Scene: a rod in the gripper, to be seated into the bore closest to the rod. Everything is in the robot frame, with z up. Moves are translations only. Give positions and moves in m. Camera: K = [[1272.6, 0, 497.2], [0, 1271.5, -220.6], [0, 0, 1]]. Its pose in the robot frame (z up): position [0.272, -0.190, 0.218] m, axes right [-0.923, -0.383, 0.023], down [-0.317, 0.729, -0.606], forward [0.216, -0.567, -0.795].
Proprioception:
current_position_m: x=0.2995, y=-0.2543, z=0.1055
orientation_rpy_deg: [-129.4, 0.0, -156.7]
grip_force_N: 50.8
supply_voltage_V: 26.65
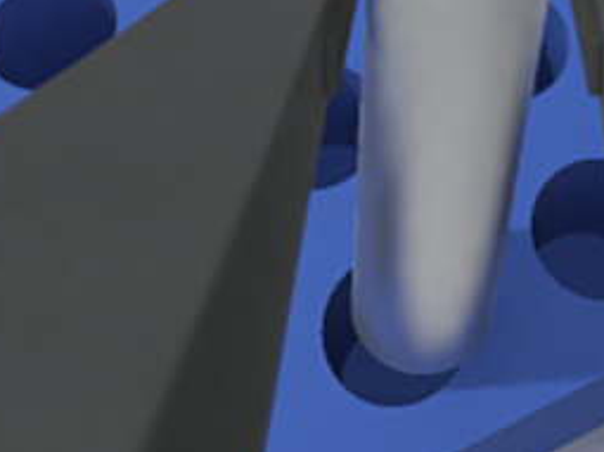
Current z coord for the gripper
0.1055 m
